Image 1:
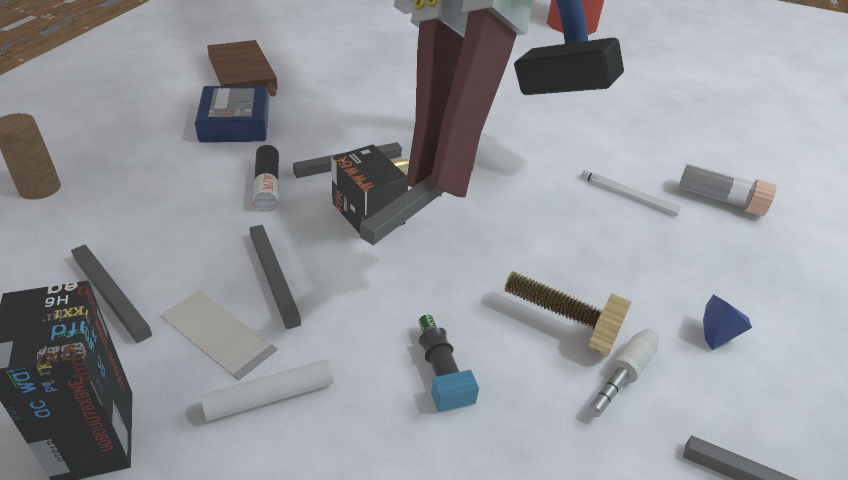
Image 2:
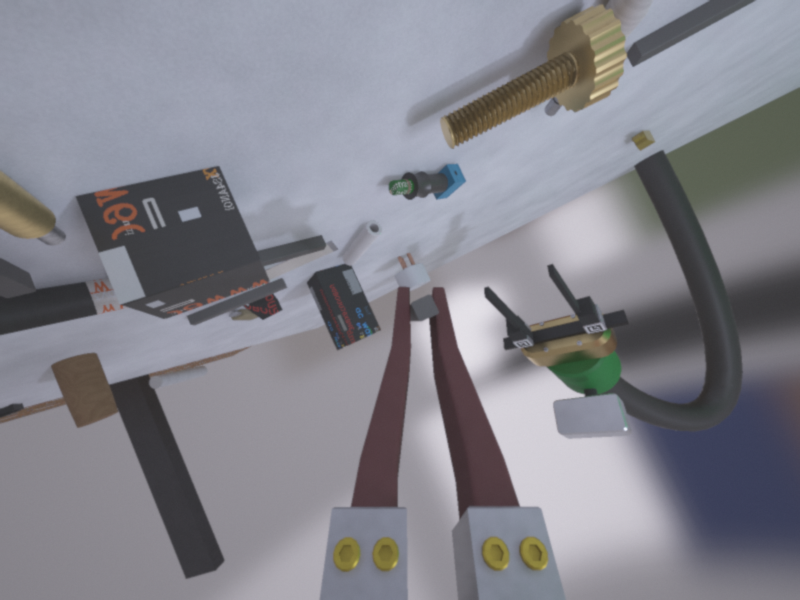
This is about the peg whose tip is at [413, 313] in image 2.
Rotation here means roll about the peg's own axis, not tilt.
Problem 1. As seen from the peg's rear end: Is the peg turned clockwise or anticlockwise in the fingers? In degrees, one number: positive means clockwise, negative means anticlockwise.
-26
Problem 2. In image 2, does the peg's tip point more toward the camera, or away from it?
Away
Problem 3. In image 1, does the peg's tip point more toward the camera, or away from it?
Toward
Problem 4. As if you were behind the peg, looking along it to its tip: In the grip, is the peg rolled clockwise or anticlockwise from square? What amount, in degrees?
26° anticlockwise
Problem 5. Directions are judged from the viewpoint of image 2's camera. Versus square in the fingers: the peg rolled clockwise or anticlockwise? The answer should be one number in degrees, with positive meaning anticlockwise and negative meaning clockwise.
+26
